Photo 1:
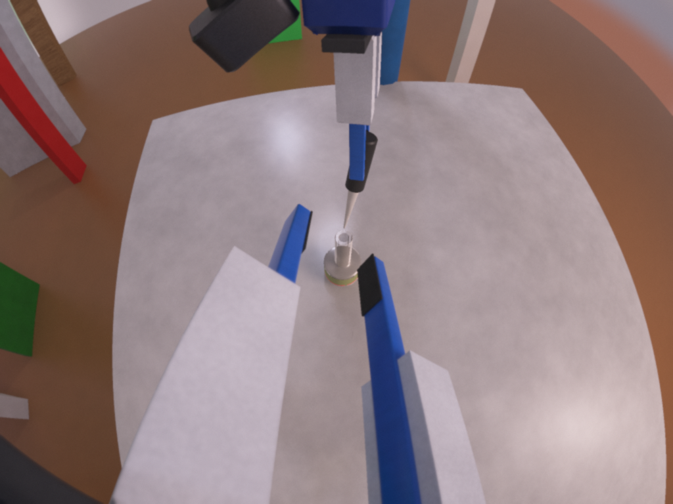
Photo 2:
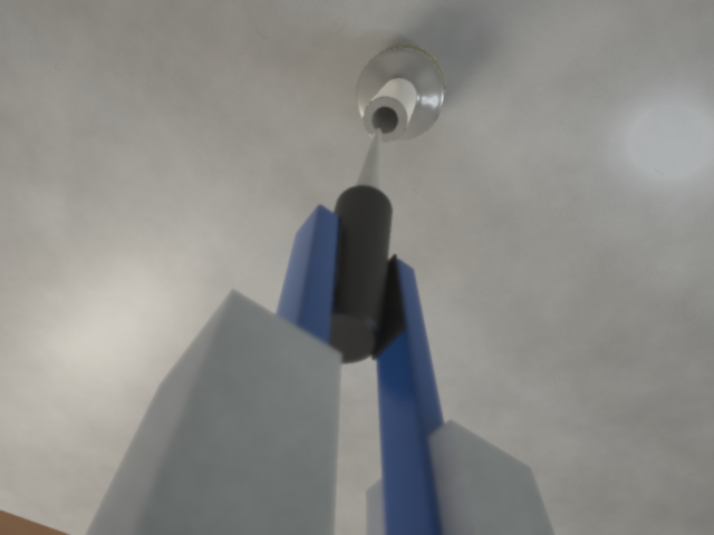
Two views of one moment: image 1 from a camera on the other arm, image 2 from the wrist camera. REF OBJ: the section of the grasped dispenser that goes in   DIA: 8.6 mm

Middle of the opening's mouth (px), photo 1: [343, 237]
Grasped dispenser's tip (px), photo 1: [344, 227]
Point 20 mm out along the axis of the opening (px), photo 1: [344, 226]
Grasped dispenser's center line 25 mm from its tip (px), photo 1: [348, 209]
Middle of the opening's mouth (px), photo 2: [384, 120]
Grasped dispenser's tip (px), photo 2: [378, 130]
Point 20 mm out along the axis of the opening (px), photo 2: [377, 132]
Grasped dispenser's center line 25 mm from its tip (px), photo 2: [372, 163]
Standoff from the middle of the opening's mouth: 1.83 cm
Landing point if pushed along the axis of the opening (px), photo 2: [384, 120]
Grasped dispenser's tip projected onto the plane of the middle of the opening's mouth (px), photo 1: [343, 237]
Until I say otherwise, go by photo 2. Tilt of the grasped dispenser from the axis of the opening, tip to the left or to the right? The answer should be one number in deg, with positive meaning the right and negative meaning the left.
-3
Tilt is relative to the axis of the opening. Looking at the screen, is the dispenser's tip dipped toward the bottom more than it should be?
No
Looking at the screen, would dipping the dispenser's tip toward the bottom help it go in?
Yes
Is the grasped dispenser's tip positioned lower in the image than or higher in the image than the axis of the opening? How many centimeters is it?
Higher, 0.01 cm
